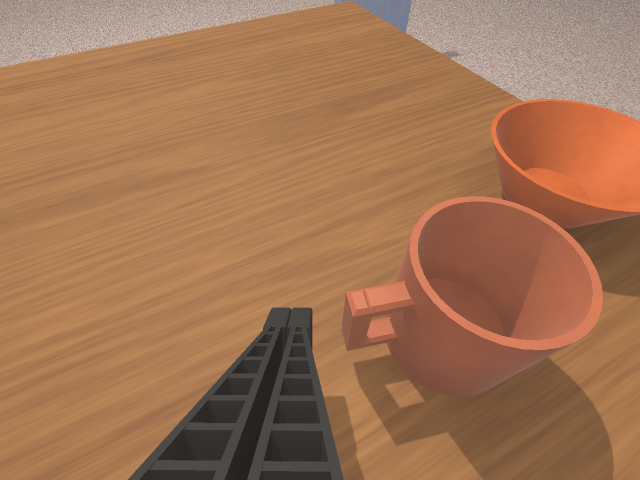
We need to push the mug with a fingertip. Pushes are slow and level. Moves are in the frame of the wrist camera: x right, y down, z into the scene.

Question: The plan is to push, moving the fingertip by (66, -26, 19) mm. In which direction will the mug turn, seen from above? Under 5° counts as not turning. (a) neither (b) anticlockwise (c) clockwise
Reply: c

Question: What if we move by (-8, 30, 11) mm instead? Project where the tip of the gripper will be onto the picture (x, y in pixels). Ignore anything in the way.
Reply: (279, 377)

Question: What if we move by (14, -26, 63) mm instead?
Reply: (320, 265)
